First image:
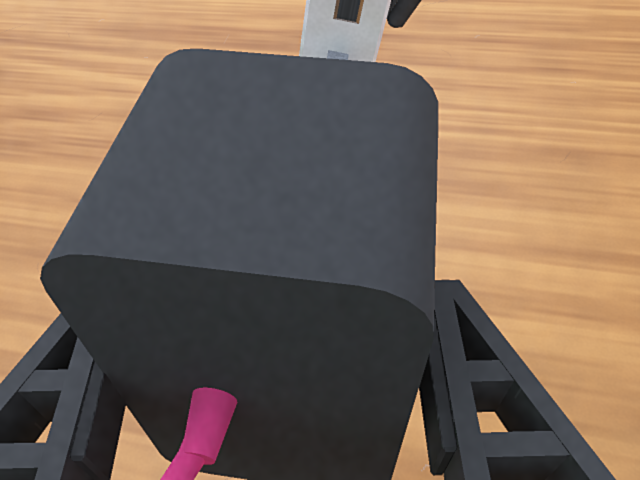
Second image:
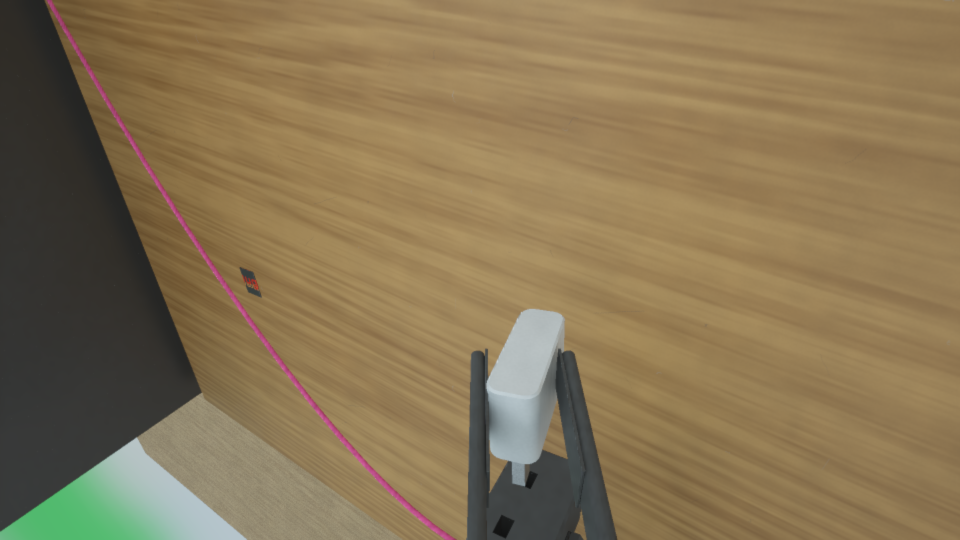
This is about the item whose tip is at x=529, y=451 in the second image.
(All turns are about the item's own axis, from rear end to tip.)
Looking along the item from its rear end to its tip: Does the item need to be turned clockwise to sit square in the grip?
No
